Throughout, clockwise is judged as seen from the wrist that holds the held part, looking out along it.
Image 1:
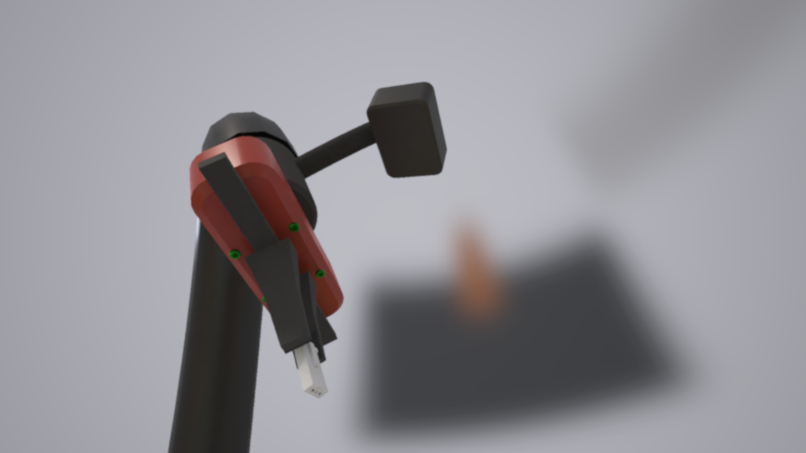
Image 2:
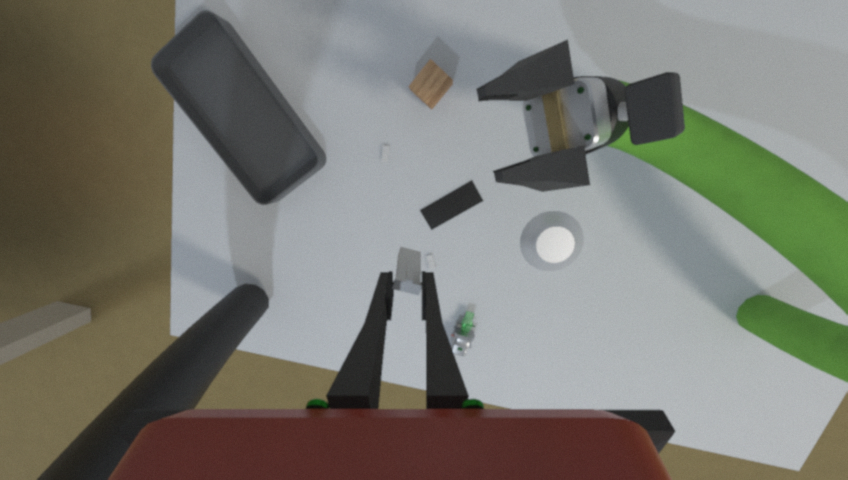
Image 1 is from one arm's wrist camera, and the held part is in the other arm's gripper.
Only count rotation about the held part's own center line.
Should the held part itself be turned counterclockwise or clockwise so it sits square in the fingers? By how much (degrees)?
counterclockwise, 18°

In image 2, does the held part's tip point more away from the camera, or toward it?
away
